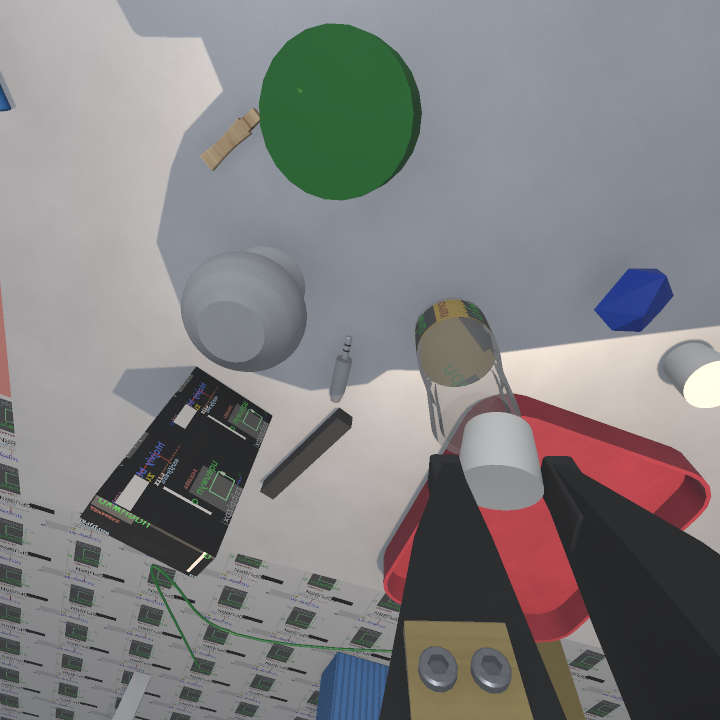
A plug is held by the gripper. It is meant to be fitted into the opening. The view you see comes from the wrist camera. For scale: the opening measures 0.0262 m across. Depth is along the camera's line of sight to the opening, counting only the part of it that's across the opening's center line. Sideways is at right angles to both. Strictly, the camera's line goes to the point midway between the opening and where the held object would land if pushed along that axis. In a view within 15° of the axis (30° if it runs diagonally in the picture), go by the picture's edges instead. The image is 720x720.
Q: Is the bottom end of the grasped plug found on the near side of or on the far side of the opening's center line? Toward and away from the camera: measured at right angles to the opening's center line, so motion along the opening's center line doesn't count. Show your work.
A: Leading end at [497, 433], opening at [475, 422]
Gap along the axis ≈ 5.1 mm
Pushed straight in, it lands at [494, 424]
Its miss has a component of 6.7 px to the far side
Scale that way ≈ 2.19 px/mm
Offset = 6.7 / 2.19 = 3.1 mm
Answer: Far side
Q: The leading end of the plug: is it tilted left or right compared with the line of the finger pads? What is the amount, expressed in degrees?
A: Right, 10°
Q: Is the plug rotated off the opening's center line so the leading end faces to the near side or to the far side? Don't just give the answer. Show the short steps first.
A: If it were straight, the plug would be seen about 40° from end-on
It's seen about 52° from end-on
Its rear end leans 52 - 40 = 12° to the far side, so its leading end points to the near side
Answer: Near side
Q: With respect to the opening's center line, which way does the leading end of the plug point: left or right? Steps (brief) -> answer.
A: Leading end at [497, 433]
20 mm back along its center line: [498, 482]
If it were straight, that would be at [510, 472]
The difference has a component of 14.4 px left
At about 3.21 px/mm, that's 14.4 / 3.21 = 4.5 mm
Its rear end leans asin(4.5 / 20) = 13° that way, so its leading end points right
Answer: Right
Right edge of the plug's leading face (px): [532, 430]
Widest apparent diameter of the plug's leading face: 68 px
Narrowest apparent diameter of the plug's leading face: 40 px
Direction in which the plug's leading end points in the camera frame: [0.20, -0.69, 0.70]
